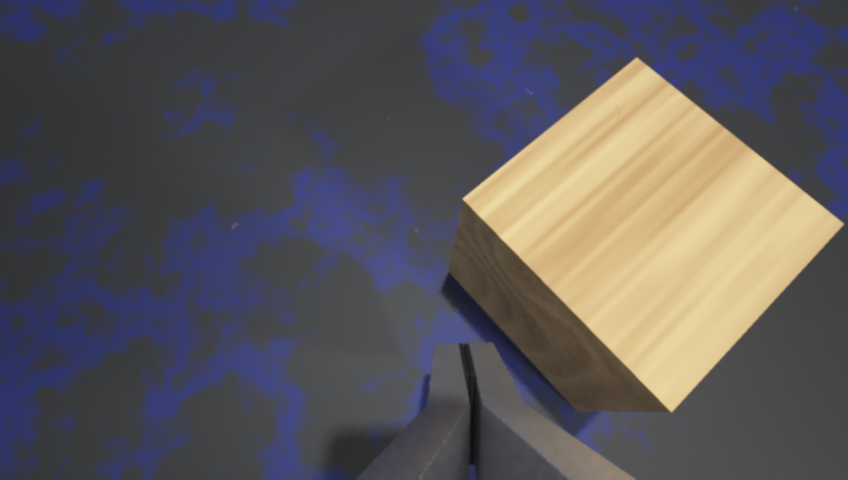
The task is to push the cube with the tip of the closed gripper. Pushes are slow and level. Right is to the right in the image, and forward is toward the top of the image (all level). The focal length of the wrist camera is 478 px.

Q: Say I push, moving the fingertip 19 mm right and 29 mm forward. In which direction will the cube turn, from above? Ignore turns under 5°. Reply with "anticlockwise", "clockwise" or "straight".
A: clockwise

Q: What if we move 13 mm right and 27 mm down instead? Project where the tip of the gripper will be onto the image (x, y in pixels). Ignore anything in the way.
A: (498, 389)
